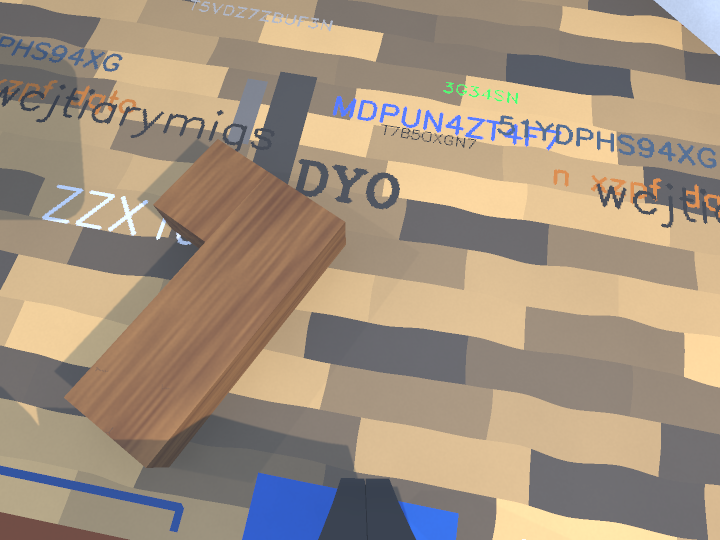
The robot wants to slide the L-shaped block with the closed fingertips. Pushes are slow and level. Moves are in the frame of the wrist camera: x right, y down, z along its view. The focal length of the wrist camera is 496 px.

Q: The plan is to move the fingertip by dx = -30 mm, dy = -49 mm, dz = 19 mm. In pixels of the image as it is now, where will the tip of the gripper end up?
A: [255, 281]

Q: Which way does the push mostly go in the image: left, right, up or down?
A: up

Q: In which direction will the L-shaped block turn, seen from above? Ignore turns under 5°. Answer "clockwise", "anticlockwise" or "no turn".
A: anticlockwise

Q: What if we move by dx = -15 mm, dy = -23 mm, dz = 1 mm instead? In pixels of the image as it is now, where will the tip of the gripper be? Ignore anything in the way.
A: [301, 393]

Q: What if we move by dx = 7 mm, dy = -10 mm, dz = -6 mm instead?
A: [395, 458]
